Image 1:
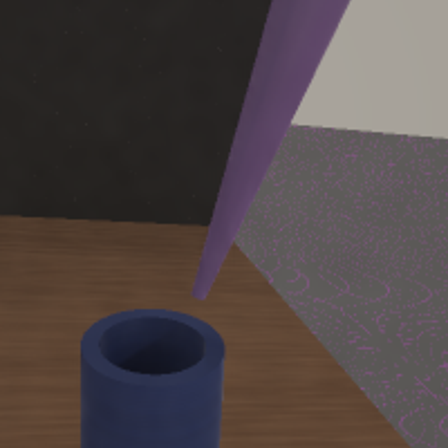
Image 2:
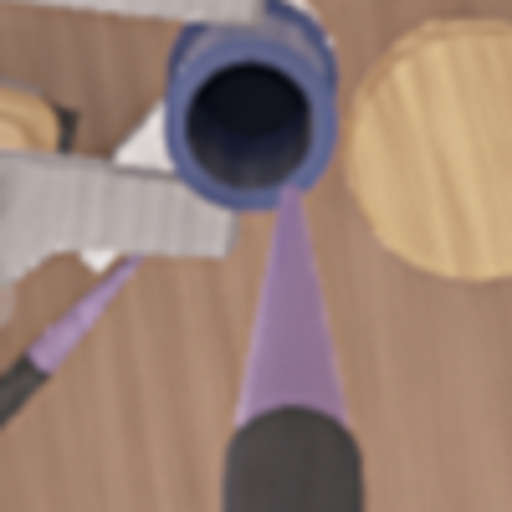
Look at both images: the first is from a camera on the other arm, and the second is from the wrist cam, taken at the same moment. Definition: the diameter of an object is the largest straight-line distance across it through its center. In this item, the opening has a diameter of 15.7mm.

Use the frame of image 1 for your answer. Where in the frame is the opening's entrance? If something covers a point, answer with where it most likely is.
[152, 344]
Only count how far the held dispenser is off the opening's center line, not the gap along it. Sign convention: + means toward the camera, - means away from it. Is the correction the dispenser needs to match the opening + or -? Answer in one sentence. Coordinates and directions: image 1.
The correction is +.
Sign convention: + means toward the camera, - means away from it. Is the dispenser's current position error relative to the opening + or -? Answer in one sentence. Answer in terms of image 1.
The error is -.
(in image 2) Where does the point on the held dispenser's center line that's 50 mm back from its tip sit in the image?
[292, 438]
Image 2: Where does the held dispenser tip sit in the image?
[291, 194]
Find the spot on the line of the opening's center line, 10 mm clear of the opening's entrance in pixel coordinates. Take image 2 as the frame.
[249, 135]
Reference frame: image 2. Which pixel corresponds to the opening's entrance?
[249, 125]
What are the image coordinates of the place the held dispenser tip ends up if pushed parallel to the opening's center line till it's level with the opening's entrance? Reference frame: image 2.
[290, 187]
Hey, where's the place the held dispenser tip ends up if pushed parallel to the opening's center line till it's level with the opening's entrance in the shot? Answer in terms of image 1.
[197, 325]
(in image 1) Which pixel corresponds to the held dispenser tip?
[198, 295]
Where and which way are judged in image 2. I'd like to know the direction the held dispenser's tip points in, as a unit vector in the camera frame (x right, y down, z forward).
[0.01, -0.33, 0.94]
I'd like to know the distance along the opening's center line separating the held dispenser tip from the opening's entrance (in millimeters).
4.9 mm
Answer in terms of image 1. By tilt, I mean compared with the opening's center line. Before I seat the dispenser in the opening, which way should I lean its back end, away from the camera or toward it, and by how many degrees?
Toward the camera, by 2 degrees.
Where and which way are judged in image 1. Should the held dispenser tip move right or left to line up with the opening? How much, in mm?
left, 6.5 mm
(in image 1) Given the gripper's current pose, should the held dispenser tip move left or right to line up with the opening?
left
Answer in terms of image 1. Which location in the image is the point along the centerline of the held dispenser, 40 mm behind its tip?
[293, 44]
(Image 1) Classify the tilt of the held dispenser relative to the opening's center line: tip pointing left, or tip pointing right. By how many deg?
left, 17°
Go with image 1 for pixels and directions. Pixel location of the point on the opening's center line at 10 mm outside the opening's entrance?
[154, 281]
